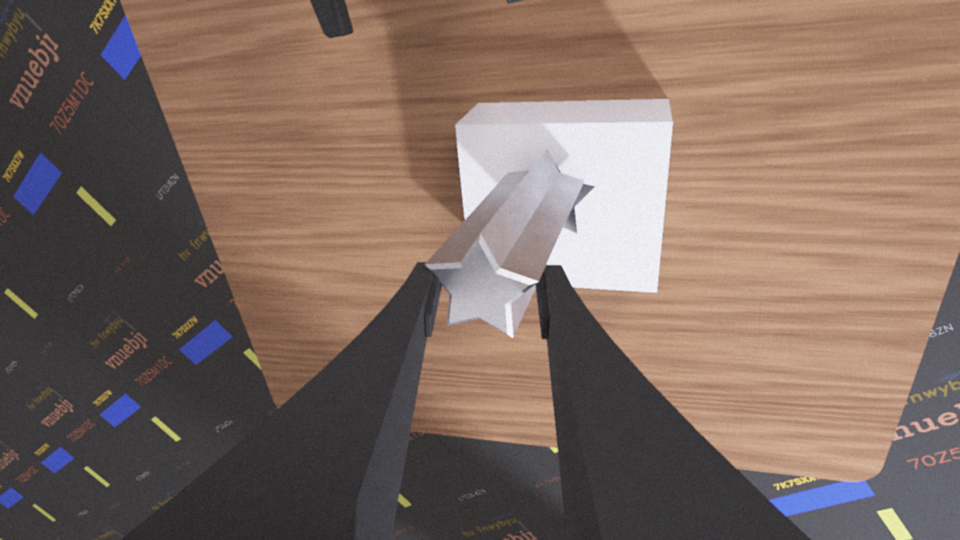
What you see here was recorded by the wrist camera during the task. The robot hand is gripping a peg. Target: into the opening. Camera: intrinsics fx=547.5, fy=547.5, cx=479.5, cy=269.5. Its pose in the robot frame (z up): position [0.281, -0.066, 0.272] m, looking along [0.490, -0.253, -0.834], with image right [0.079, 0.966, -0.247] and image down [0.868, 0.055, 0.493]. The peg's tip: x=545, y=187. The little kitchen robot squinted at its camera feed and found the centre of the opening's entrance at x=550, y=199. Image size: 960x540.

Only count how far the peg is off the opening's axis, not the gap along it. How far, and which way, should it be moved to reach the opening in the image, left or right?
3.9 mm right
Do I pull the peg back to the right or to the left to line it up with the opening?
right
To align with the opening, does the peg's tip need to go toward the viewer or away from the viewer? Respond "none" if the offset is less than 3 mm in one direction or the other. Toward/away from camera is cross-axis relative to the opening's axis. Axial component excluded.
away
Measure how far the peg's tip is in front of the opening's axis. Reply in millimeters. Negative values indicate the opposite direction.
6.8
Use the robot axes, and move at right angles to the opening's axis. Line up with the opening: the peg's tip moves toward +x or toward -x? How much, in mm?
7.8 mm +x
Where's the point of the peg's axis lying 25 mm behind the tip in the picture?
x=533, y=206
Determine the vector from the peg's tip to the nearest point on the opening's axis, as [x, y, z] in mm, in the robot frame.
[7.8, 1.3, 0.0]
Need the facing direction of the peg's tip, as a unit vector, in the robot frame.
[0.07, 0.05, -1.00]
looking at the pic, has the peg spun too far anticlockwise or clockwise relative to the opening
clockwise
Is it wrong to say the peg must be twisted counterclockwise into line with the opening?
No
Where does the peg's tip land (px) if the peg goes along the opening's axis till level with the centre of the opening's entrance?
x=547, y=182
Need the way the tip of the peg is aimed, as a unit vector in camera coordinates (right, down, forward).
[0.30, -0.43, 0.85]
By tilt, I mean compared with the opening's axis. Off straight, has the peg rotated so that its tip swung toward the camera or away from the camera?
Away from the camera
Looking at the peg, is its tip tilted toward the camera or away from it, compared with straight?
away
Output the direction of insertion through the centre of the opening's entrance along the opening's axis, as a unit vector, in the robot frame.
[0.00, 0.00, -1.00]
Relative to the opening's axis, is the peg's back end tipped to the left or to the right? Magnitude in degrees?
4 degrees left
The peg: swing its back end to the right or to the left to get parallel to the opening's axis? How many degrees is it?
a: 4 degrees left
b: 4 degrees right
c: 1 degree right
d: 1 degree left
b
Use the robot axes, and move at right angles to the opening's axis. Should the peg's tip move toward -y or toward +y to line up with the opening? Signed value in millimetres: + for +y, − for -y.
1.3
